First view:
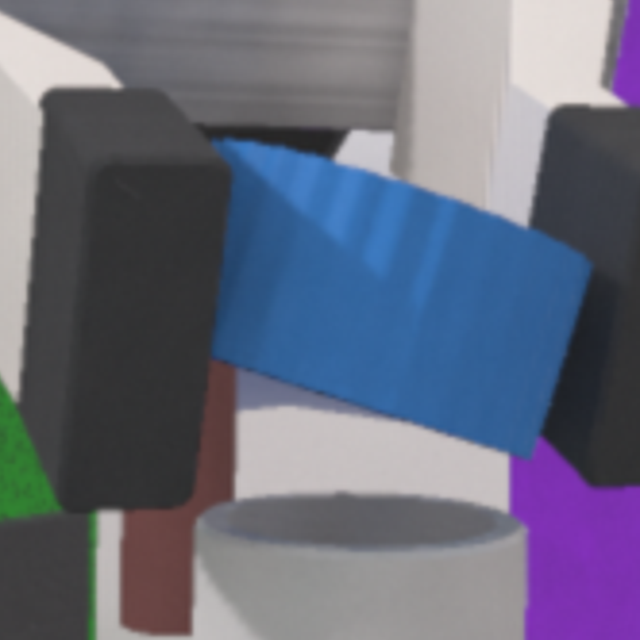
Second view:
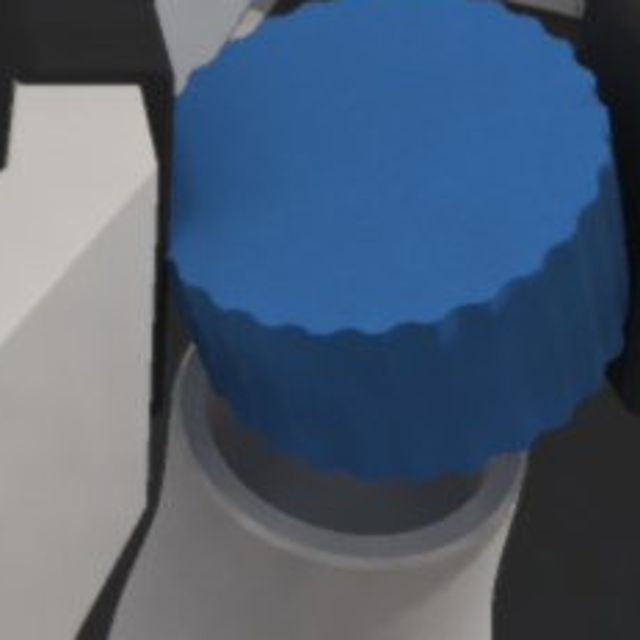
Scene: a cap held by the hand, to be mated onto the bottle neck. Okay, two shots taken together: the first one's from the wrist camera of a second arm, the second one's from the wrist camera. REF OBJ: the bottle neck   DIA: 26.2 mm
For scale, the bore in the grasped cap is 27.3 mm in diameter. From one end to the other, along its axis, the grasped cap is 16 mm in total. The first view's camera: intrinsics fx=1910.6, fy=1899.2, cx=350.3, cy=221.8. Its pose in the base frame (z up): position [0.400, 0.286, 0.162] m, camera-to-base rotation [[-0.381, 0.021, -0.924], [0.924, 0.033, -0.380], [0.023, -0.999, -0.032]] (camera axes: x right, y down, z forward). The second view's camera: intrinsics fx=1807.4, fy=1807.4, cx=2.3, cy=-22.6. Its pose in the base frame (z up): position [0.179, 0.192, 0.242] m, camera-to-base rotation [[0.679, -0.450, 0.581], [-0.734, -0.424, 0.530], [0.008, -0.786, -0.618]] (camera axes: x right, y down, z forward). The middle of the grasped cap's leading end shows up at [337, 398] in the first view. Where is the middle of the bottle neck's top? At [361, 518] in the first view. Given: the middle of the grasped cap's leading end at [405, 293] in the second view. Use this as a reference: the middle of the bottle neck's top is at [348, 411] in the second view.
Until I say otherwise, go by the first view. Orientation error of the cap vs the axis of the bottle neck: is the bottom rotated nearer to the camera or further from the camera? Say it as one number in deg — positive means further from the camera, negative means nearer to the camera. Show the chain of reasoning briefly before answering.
If it were straight, the cap would be seen about 83° from end-on
It's seen about 91° from end-on
Its top leans 91 - 83 = 8° further from the camera, so its bottom points nearer to the camera
Answer: -8
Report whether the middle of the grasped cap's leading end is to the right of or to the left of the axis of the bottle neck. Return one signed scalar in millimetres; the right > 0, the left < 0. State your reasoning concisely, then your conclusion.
Bottom at [337, 398], bottle neck at [361, 518]
Gap along the axis ≈ 10.0 mm
Pushed straight on, it lands at [334, 527]
Its miss has a component of 26.6 px to the left
Scale that way ≈ 12.8 px/mm
Offset = 26.6 / 12.8 = 2.1 mm
Answer: -2.1
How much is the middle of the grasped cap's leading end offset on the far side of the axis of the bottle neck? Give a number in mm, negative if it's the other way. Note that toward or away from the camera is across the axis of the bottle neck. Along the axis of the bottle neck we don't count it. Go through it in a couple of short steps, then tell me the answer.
The first view: bottom at [337, 398], bottle neck at [361, 518]
The second view: bottom at [405, 293], bottle neck at [348, 411]
Let g be the gap along the axis, d the offset away from the first view's camera, and s the offset to the right in the first view
s ≈ -2.1 mm
In the first view it looks 9.2 mm out along the axis: 0.98 g + 0.19 d = 9.2
In the second view it looks 9.1 mm out along the axis: 0.64 g - 0.77 d + 0.04 s = 9.1
Solving: g = 10.1 mm, d = -3.6 mm
Answer: -3.6
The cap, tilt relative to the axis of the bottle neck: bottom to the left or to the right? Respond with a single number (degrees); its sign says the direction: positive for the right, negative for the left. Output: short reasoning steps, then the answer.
Bottom at [337, 398]
10 mm back along its center line: [377, 276]
If it were straight, that would be at [340, 269]
The difference has a component of 37.1 px to the right
At about 12.95 px/mm, that's 37.1 / 12.95 = 2.9 mm
Its top leans asin(2.9 / 10) = 17° that way, so its bottom points to the left
Answer: -17
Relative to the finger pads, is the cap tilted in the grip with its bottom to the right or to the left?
Left
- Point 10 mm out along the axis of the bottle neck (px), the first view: [364, 393]
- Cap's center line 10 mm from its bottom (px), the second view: [380, 202]
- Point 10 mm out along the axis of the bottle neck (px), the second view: [366, 321]
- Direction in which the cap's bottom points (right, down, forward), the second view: [0.31, 0.73, 0.61]
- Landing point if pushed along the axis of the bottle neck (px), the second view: [386, 383]
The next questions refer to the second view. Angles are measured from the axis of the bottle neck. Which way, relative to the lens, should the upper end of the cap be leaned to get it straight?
Away from the lens
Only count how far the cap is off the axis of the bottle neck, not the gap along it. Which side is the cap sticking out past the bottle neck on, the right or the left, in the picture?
right
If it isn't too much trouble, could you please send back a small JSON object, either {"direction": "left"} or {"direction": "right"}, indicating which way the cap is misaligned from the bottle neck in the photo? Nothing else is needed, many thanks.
{"direction": "right"}
